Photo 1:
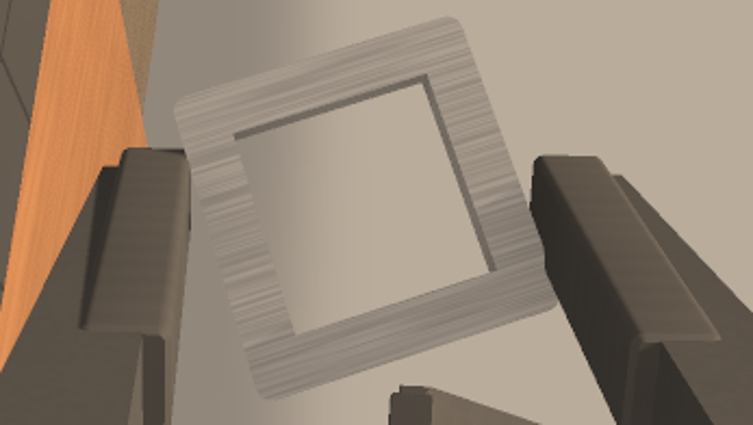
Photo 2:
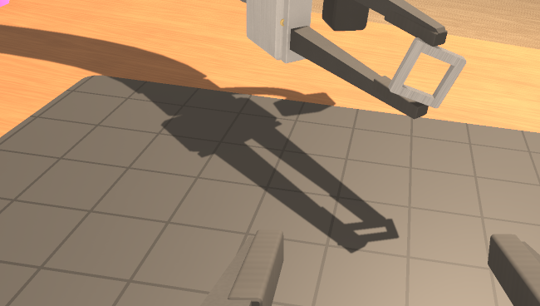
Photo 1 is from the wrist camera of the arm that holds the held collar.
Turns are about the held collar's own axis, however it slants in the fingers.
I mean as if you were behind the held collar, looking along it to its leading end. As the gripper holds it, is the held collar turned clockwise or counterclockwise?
Counterclockwise
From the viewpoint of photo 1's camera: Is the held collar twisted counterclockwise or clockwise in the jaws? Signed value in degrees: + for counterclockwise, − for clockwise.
18
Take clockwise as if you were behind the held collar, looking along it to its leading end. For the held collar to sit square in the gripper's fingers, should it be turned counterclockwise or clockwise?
Clockwise
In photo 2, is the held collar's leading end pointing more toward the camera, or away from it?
Toward
